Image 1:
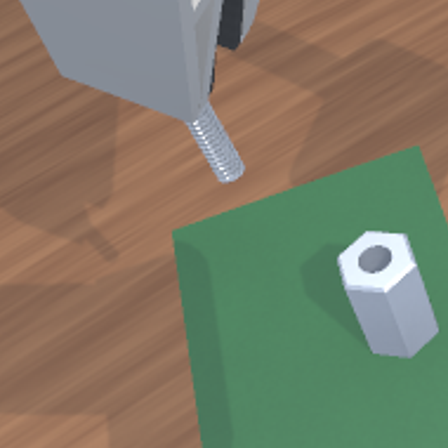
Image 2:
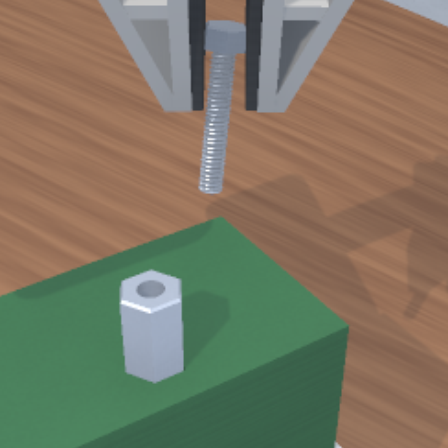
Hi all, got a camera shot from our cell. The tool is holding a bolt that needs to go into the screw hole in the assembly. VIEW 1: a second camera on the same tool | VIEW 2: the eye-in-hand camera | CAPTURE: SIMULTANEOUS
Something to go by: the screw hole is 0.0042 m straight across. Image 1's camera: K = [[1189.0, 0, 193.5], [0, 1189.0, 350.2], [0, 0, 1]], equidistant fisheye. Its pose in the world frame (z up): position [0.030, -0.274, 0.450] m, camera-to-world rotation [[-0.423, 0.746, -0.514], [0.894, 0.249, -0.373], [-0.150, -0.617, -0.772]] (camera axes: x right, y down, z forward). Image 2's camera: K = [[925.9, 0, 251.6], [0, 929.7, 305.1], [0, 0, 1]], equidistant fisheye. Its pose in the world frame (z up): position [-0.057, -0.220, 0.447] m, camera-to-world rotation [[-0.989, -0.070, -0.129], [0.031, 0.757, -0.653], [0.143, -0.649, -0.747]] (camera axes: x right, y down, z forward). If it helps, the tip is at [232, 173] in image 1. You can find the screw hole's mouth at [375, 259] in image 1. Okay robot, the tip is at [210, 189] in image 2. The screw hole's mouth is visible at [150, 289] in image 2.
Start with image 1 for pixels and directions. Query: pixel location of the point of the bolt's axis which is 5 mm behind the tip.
[215, 144]
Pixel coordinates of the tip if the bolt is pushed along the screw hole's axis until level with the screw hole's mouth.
[239, 188]
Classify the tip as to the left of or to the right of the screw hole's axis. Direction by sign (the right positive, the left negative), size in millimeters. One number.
-11.8
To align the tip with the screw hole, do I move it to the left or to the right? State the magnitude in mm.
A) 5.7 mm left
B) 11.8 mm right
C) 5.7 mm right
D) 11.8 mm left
B
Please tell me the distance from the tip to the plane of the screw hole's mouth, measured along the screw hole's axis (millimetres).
3.0
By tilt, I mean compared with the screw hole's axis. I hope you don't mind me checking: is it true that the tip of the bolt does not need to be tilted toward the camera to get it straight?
Yes
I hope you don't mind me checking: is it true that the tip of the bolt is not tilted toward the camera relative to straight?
No
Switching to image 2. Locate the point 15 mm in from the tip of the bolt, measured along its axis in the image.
[218, 102]
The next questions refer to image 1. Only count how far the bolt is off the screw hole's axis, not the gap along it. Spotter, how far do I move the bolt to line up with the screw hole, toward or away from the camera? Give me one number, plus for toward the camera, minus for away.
+21.2 mm
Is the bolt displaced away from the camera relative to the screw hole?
Yes
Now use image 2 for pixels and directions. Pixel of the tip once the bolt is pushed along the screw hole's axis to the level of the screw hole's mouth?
[210, 205]
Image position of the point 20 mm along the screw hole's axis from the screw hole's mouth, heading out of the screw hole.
[144, 170]
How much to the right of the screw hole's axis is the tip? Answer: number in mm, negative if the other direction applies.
9.6
